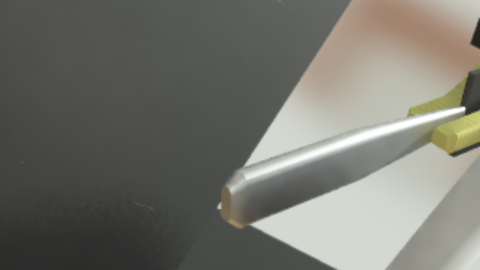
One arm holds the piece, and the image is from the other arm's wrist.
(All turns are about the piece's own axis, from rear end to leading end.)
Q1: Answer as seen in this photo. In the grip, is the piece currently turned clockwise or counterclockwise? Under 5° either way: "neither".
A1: counterclockwise
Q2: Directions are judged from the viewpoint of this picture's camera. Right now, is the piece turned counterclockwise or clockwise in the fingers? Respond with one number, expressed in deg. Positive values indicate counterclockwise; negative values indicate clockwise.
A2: +7
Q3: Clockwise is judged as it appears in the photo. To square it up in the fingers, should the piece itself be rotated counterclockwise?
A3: no
